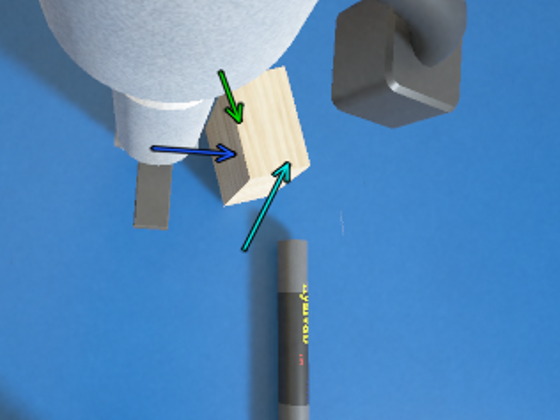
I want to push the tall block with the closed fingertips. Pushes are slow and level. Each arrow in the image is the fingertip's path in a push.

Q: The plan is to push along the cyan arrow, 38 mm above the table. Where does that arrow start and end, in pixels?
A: From (244, 249) to (287, 164)

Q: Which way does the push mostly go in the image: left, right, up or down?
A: up

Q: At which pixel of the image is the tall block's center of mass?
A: (250, 144)

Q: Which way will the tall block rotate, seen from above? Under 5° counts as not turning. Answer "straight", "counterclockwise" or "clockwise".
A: counterclockwise
